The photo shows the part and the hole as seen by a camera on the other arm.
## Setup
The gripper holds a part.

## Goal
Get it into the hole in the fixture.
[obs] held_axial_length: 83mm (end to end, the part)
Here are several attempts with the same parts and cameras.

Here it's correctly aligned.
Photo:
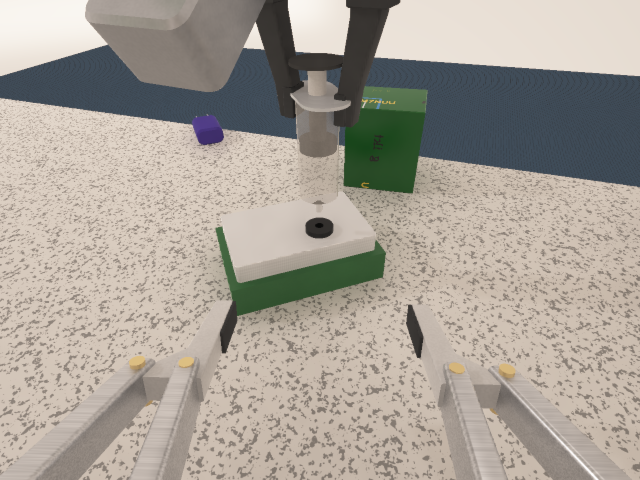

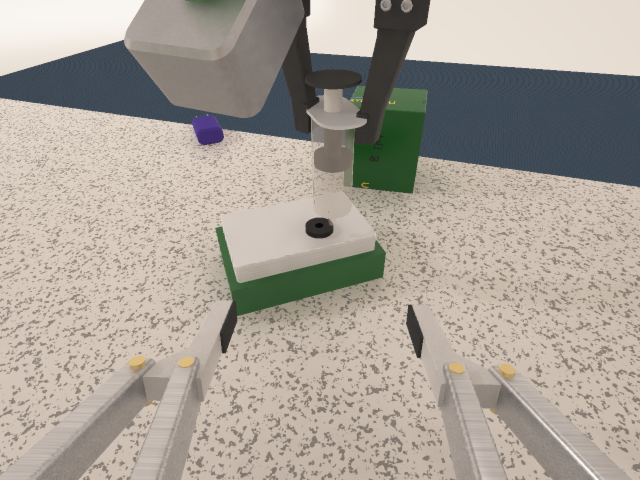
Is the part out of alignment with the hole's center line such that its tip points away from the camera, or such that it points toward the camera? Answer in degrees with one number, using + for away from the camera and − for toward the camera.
0
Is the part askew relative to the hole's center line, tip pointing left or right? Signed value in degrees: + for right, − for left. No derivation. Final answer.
0
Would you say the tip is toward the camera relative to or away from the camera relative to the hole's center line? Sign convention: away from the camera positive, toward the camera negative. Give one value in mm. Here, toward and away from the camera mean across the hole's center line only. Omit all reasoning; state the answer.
-4.2
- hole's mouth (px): (319, 225)
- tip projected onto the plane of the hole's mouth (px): (331, 229)
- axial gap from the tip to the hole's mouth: 4.1 mm
